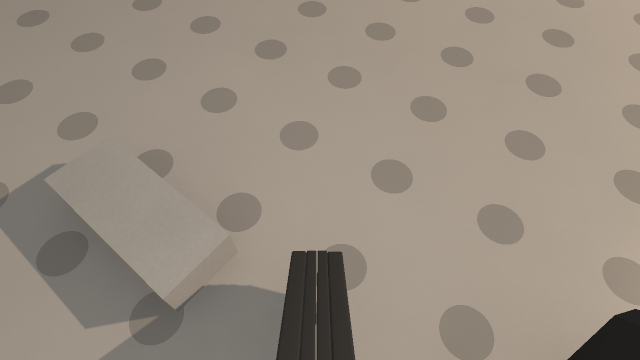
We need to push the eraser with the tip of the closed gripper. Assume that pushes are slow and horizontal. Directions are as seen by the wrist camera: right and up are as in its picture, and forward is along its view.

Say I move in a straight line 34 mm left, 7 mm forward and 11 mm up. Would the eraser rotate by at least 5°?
No.
